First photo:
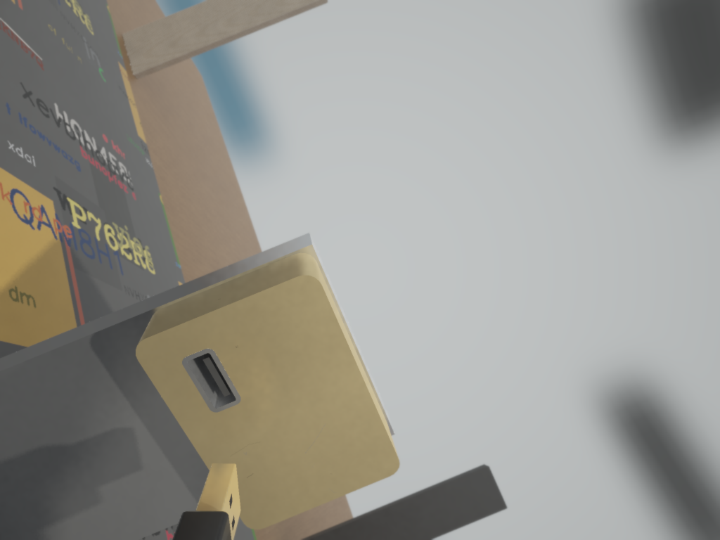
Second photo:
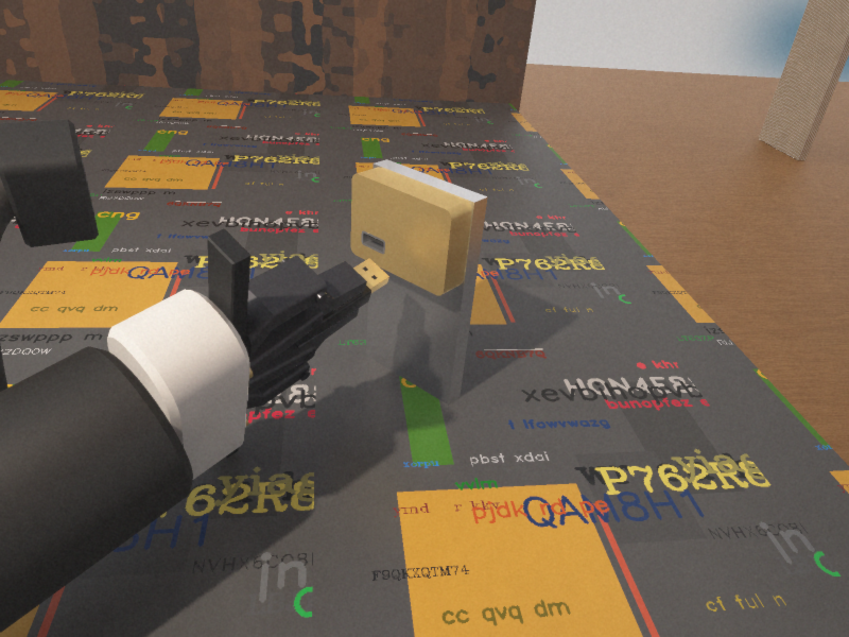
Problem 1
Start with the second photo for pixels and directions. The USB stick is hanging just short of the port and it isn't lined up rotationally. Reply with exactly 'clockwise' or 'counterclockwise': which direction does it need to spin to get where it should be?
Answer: counterclockwise

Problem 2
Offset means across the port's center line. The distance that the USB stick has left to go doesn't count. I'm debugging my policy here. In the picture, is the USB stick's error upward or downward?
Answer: Downward

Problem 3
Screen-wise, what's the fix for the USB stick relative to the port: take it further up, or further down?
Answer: Take it further up on the screen.

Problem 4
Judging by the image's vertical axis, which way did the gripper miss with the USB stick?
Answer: Down

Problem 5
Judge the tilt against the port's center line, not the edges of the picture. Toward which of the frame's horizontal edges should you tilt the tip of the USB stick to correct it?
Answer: Toward the bottom edge

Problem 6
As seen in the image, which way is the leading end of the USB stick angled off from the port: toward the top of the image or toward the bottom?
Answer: top

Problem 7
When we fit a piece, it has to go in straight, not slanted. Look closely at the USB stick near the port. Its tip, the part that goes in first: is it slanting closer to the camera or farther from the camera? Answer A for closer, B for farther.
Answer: A

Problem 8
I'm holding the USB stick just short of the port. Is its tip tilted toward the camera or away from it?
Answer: Toward the camera.

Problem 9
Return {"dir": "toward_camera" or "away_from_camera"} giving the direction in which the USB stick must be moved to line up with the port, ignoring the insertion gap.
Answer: {"dir": "away_from_camera"}
